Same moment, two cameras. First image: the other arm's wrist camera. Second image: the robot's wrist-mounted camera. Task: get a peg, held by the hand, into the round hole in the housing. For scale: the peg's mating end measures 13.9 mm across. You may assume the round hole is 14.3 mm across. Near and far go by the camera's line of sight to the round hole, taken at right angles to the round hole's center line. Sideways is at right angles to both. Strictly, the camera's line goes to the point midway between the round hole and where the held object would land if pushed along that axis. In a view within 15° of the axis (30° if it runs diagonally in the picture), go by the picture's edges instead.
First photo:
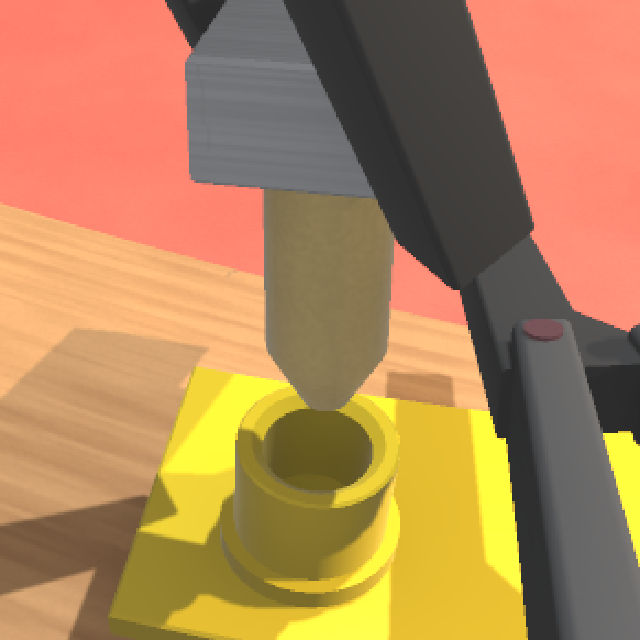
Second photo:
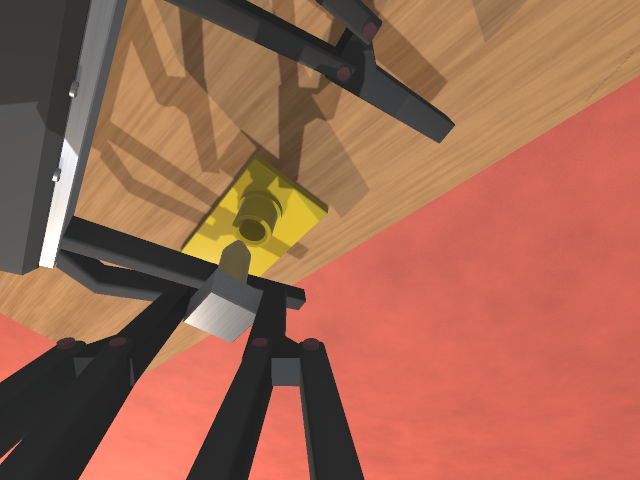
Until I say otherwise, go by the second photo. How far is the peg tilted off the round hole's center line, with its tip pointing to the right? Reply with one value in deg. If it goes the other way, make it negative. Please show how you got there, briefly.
Tip at [239, 244]
30 mm back along its center line: [229, 288]
If it were straight, that would be at [220, 287]
The difference has a component of 7.7 px to the right
At about 2.33 px/mm, that's 7.7 / 2.33 = 3.3 mm
Its back end leans asin(3.3 / 30) = 6° that way, so its tip points to the left
Answer: -6
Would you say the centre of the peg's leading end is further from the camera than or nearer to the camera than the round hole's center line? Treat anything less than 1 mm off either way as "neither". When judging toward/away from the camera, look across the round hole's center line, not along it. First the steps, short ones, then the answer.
The second photo: tip at [239, 244], round hole at [251, 232]
The first photo: tip at [325, 395], round hole at [318, 441]
Let g be the gap along the axis, d the offset away from the second photo's camera, and s the offset to the right in the second photo
s ≈ -3.4 mm
In the second photo it looks 7.9 mm out along the axis: 0.65 g + 0.76 d + 0.01 s = 7.9
In the first photo it looks 0.3 mm across the axis (right is positive): 0.98 d - 0.2 s = 0.3
Solving: g = 12.7 mm, d = -0.4 mm
Answer: neither
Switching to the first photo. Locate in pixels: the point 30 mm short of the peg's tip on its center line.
[330, 175]
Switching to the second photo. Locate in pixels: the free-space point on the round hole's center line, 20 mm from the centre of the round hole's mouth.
[241, 257]
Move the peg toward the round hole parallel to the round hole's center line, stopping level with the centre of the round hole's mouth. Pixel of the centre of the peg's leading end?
[245, 229]
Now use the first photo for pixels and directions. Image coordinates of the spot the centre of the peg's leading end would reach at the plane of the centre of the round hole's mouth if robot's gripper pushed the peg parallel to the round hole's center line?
[318, 462]
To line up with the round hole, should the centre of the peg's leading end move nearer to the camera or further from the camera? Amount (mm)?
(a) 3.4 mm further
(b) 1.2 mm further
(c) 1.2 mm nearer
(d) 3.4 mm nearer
a
